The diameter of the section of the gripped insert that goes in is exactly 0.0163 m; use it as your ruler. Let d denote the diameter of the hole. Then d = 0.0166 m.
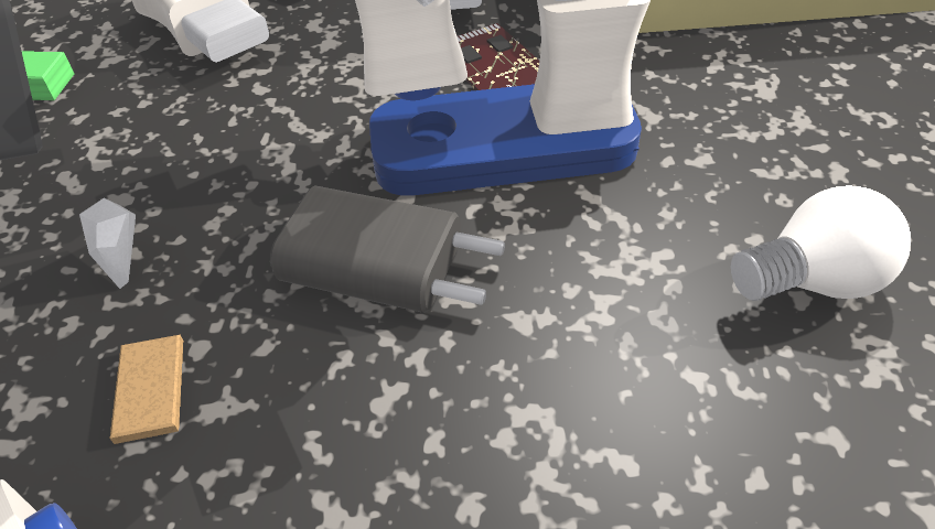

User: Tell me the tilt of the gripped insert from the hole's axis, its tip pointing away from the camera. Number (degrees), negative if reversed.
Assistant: -4
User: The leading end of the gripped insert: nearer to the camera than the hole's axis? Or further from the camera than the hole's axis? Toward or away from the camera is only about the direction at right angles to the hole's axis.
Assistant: further
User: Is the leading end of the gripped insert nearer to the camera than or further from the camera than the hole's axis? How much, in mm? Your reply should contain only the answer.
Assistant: further, 2 mm
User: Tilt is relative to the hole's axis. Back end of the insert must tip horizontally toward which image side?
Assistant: Right
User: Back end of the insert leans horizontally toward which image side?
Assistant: Left
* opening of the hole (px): (431, 126)
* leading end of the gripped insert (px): (417, 87)
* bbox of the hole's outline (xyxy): [407, 111, 456, 141]
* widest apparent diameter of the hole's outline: 49 px
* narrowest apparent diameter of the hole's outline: 30 px
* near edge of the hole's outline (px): (433, 141)
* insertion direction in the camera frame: [0.04, 0.67, 0.74]
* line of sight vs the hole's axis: 53 degrees
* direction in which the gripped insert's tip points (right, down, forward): [0.10, 0.72, 0.69]
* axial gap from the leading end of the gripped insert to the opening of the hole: 14 mm
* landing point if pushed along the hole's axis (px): (421, 123)
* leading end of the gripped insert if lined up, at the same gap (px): (428, 90)
